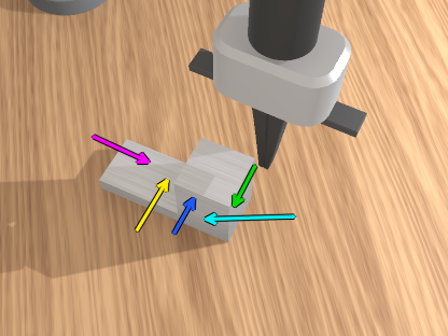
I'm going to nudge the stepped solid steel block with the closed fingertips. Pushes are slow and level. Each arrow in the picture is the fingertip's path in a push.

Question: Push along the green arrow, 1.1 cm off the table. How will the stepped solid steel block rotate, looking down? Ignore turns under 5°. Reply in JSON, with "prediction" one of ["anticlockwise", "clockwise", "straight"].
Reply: {"prediction": "clockwise"}
